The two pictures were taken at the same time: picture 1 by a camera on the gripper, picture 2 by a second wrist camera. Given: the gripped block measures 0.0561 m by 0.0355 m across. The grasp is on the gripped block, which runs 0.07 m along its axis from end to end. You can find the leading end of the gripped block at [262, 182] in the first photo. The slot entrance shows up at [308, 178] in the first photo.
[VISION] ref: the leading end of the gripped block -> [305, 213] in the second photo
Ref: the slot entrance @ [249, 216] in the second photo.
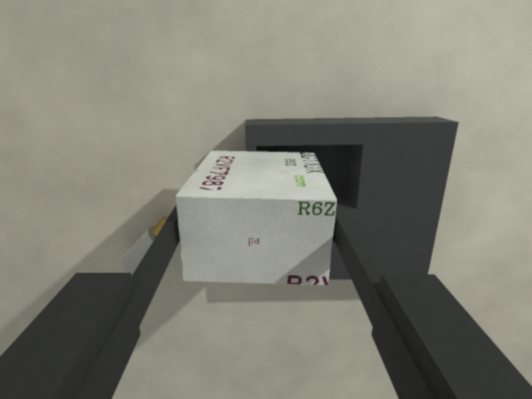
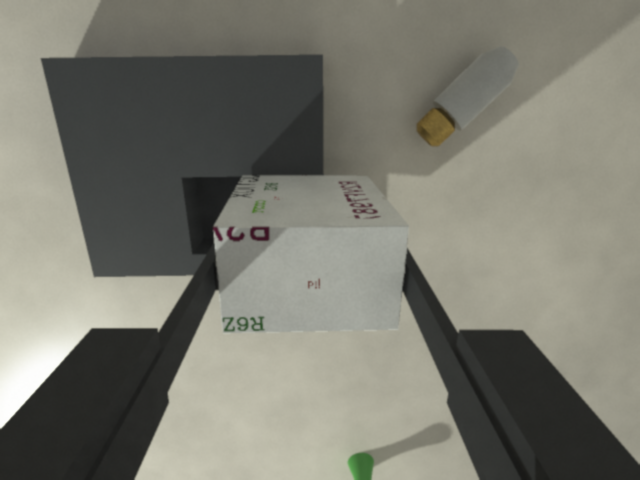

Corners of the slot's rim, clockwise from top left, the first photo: [256, 145], [363, 144], [356, 208], [257, 210]
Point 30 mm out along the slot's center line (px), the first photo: [317, 197]
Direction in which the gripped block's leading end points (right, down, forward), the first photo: [0.03, -0.37, 0.93]
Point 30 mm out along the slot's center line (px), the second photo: [238, 239]
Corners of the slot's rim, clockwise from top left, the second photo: [181, 177], [310, 175], [312, 252], [192, 254]
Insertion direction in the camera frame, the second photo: [-0.01, -0.37, 0.93]
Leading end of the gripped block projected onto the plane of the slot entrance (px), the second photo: [305, 212]
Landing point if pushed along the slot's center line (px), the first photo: [262, 181]
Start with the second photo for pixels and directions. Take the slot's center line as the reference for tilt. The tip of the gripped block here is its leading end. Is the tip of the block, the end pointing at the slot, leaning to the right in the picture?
No
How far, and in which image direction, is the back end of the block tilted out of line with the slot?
2.3° to the right
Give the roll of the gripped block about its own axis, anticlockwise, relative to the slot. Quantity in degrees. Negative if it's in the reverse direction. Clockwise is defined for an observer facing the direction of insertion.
-1.5
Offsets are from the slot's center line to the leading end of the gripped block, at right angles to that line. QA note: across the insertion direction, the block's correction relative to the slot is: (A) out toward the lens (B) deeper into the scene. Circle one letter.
B
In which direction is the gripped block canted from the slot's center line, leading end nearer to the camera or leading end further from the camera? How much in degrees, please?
0.8° further
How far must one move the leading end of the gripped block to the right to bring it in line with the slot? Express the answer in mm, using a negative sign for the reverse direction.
-25
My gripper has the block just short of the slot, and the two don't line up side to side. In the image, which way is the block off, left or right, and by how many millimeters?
Right, 25 mm
